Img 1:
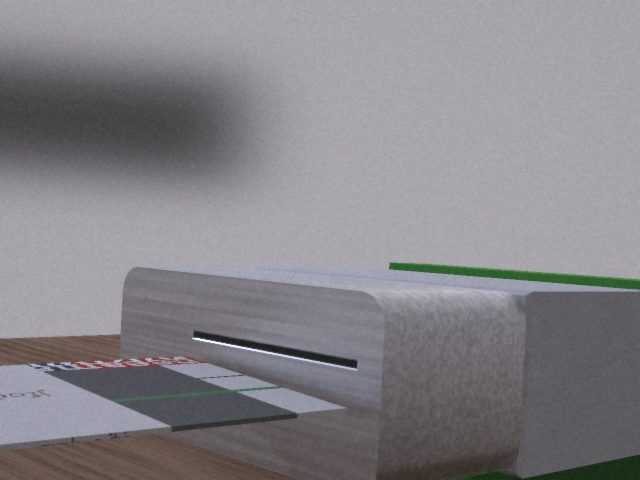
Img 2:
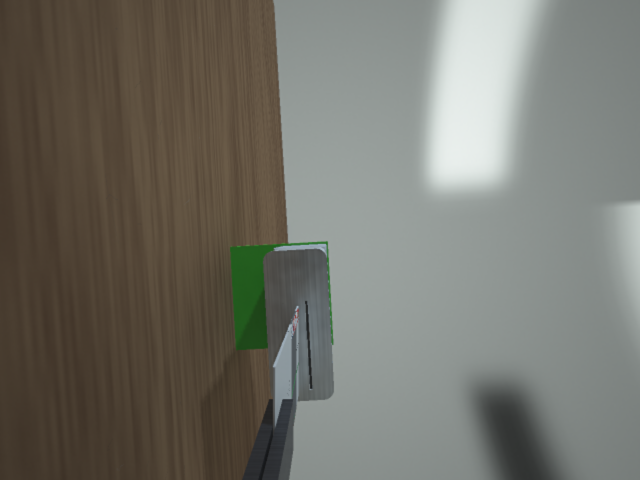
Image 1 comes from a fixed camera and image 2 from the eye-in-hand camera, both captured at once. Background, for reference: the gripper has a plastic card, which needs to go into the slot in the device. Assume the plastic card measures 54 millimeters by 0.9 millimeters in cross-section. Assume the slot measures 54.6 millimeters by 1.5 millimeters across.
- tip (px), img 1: x=259, y=381
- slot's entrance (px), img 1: x=266, y=348
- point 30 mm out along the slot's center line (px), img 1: x=144, y=353
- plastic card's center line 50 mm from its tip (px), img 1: x=33, y=398
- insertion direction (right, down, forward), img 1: [0.74, 0.03, 0.67]
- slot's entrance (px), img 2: x=308, y=345
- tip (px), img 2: x=297, y=350
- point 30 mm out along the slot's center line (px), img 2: x=305, y=366
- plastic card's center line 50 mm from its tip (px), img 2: x=287, y=393
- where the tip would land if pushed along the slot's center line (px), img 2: x=298, y=348
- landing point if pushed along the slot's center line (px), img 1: x=270, y=380
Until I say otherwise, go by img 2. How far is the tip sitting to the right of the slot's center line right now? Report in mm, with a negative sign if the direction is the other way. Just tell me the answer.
-6.1
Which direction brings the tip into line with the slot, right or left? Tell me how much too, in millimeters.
right, 6.1 mm
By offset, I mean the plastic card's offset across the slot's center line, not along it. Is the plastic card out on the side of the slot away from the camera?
Yes
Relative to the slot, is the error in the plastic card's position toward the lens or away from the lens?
Away from the lens
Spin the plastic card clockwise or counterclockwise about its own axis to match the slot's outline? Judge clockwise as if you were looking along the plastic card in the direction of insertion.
counterclockwise
